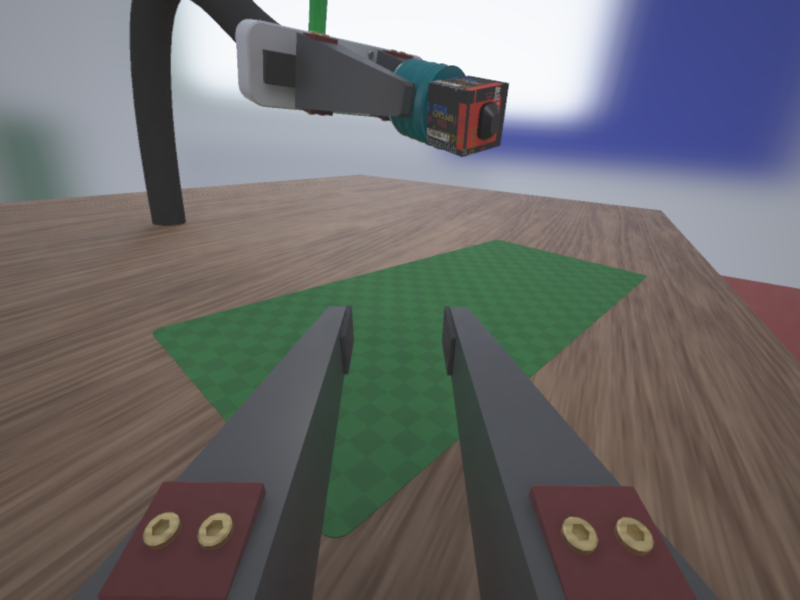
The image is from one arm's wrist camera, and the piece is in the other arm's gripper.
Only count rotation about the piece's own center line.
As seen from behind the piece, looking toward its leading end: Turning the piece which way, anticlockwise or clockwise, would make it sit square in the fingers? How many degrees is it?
anticlockwise, 13°
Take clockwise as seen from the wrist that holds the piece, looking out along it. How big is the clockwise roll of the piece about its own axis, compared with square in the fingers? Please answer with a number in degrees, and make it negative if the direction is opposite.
13
